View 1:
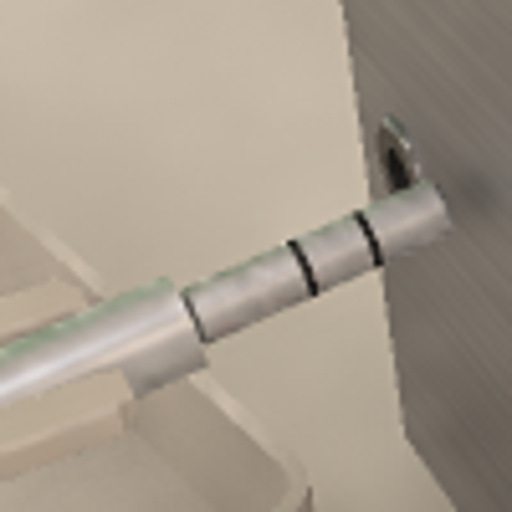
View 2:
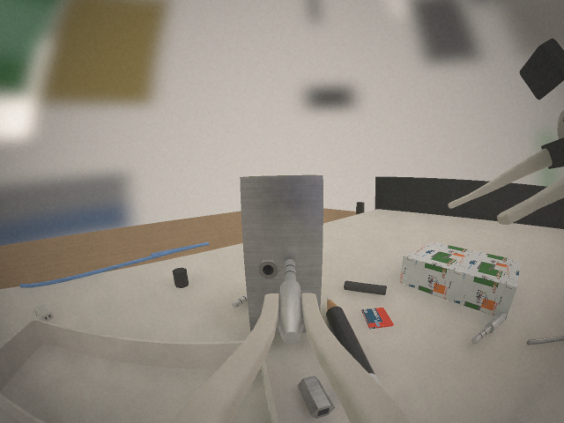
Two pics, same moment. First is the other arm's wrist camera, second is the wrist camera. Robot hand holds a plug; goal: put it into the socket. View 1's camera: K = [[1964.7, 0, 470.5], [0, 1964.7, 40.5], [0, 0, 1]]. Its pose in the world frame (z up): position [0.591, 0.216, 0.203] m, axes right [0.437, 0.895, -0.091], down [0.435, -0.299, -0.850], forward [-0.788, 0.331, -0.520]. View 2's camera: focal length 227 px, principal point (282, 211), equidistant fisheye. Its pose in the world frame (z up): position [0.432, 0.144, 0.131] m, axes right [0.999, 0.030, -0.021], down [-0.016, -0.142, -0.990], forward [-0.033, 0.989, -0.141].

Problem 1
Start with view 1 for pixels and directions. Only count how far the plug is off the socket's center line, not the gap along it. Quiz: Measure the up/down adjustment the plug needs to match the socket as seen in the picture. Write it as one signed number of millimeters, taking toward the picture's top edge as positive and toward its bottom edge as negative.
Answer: +4.4 mm
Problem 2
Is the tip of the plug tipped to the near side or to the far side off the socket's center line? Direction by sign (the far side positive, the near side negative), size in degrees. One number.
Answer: -3
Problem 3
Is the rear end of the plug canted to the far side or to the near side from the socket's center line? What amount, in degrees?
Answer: 3° to the far side
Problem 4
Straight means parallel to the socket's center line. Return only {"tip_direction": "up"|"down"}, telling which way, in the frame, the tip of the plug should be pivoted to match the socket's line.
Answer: {"tip_direction": "down"}
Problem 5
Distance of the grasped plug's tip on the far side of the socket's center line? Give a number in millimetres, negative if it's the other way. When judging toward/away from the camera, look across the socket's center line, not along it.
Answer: -14.1
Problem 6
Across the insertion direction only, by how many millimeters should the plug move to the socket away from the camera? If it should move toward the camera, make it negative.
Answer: +14.1 mm
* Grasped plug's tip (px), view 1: (444, 204)
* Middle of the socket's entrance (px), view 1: (399, 177)
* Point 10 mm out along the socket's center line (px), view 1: (319, 206)
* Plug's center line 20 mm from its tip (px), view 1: (274, 281)
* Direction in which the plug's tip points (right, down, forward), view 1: [0.88, -0.38, 0.29]
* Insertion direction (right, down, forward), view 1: [0.89, -0.30, 0.33]
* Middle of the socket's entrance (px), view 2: (268, 270)
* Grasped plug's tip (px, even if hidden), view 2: (289, 262)
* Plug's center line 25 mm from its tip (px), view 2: (290, 283)
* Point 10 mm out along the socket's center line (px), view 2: (266, 276)
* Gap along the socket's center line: 0.3 mm
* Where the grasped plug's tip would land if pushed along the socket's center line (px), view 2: (289, 262)
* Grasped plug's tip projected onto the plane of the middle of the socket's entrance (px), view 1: (447, 203)
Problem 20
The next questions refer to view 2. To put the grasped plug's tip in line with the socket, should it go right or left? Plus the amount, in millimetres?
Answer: 13.1 mm left
